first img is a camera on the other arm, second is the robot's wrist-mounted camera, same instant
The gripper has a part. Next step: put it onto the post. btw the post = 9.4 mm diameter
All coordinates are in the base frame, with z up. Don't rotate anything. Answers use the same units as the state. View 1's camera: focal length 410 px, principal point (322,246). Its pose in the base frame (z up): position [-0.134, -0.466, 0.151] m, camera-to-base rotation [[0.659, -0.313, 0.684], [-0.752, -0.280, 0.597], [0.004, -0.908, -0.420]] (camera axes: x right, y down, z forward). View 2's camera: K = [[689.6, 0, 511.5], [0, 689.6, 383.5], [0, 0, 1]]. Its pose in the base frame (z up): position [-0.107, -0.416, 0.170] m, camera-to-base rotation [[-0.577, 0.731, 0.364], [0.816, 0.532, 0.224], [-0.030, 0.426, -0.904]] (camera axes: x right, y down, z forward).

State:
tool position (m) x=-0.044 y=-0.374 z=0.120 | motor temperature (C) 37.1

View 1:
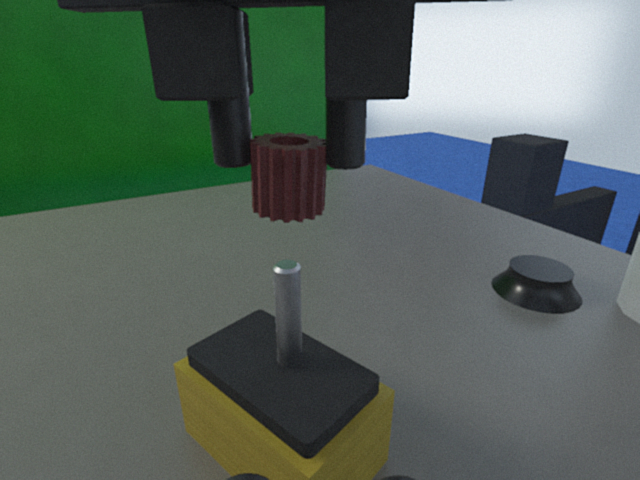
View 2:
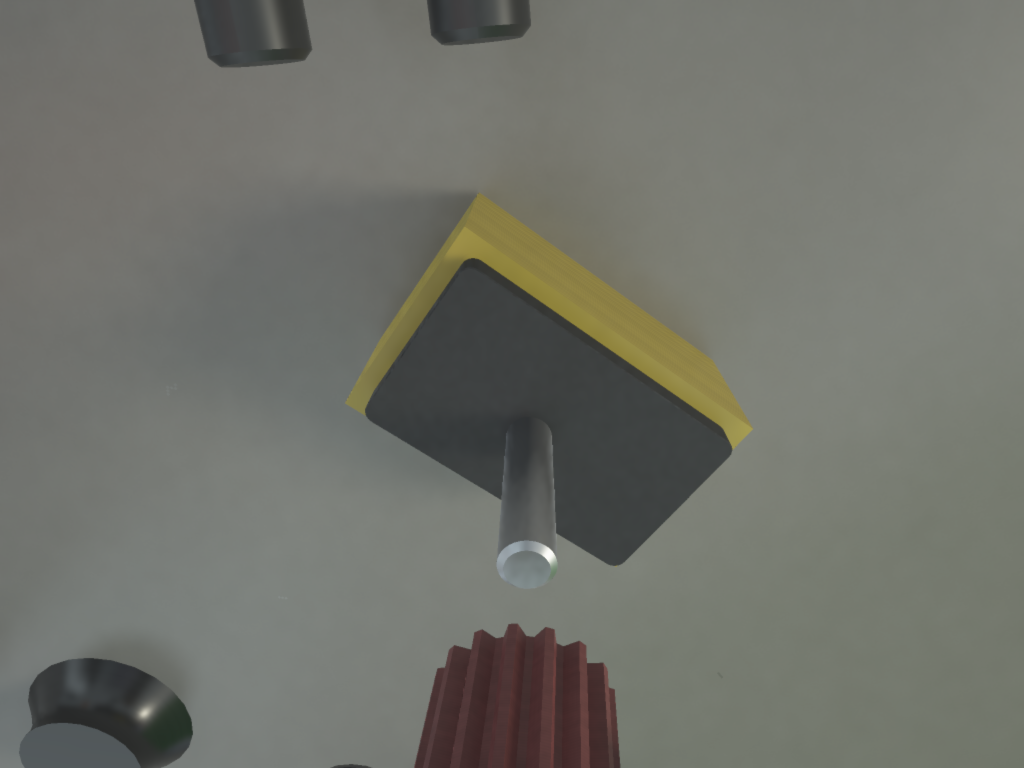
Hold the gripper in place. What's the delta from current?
x=0.000 y=0.000 z=0.000
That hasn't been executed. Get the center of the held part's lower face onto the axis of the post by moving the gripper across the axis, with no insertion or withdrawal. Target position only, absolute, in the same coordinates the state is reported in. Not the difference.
x=-0.049 y=-0.377 z=0.120
